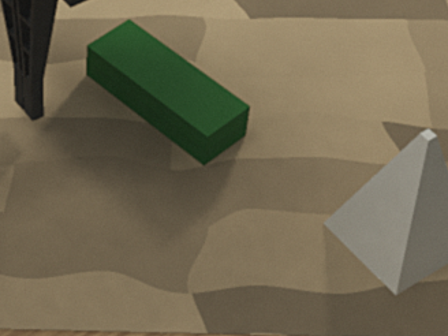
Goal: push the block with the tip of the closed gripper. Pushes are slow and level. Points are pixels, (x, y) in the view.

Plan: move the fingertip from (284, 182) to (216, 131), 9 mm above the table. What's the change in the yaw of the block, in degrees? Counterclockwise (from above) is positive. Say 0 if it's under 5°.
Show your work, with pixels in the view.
In the view, it goes mostly left.
The center of mass is at (165, 89).
The push's line passes through the center of mass.
Pushing left, through the center of mass, slides it with almost no turn.
Answer: 0
